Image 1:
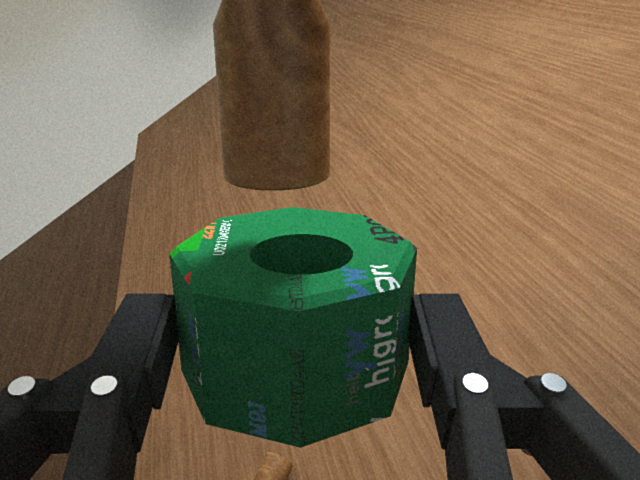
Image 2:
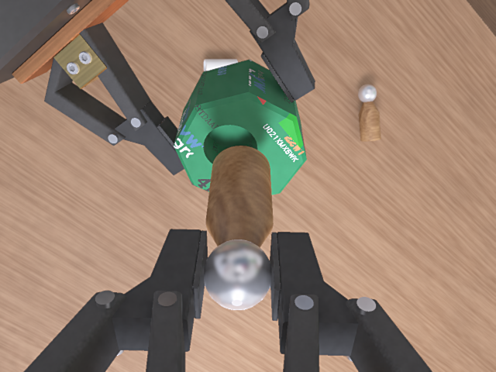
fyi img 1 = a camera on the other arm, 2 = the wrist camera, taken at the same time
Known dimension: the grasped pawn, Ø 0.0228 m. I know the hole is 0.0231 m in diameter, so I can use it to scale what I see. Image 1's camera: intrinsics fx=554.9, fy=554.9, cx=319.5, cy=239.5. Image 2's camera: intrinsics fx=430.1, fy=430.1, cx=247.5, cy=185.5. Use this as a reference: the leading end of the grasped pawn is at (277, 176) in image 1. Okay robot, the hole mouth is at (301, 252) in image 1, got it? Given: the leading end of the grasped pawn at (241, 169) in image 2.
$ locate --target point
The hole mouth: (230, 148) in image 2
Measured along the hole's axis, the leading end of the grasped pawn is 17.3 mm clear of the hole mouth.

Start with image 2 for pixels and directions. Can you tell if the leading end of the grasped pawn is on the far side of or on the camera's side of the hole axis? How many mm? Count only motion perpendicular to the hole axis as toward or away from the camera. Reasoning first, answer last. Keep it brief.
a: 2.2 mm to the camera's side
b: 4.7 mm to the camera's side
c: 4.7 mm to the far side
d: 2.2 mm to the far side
Image 2: leading end at (241, 169), hole at (230, 148)
Image 1: leading end at (277, 176), hole at (301, 252)
Let g be the gap along the axis, d the offset away from image 2's camera, and s the offset to the right in image 2
s ≈ 4.9 mm
In image 2 it looks 7.8 mm out along the axis: 0.56 g + 0.83 d - 0.02 s = 7.8
In image 1 it looks 16.5 mm out along the axis: 0.92 g + 0.3 d + 0.25 s = 16.5
Solving: g = 17.3 mm, d = -2.2 mm
Answer: a
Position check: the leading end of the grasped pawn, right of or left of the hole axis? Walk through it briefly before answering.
Leading end at (241, 169), hole at (230, 148)
Gap along the axis ≈ 17.3 mm
Pushed straight in, it lands at (242, 145)
Its miss has a component of 11.7 px right
Scale that way ≈ 2.36 px/mm
Offset = 11.7 / 2.36 = 5.0 mm
Answer: Right
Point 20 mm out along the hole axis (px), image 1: (301, 165)
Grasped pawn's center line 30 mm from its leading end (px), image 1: (272, 26)
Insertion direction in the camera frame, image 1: [-0.01, 0.93, 0.37]
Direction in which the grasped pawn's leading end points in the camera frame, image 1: [0.00, 0.93, 0.37]
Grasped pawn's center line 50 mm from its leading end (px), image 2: (238, 268)
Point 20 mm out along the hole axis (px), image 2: (228, 177)
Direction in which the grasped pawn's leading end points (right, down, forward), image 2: [0.01, -0.62, 0.78]
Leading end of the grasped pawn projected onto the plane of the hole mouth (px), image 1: (278, 250)
